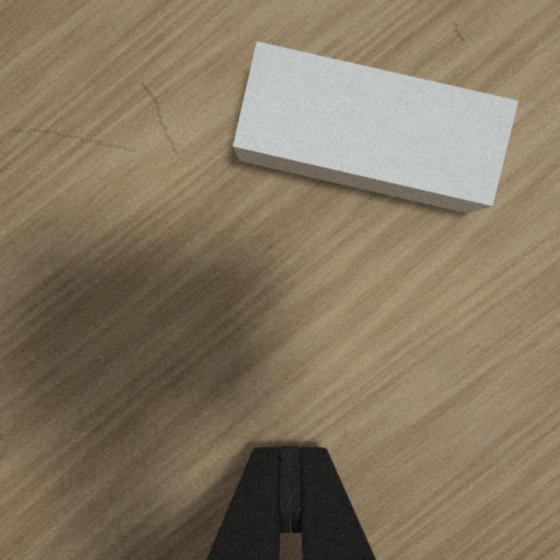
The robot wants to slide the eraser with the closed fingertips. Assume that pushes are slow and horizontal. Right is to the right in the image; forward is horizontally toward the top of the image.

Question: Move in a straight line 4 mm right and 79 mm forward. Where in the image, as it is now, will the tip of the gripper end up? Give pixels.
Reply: (305, 124)

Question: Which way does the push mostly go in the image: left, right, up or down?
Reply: up

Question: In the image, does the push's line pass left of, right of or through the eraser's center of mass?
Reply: Left of it

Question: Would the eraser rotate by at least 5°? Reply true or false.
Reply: true

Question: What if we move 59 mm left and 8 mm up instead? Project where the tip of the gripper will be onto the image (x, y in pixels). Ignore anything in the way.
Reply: (25, 469)

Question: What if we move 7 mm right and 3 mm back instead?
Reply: (320, 468)
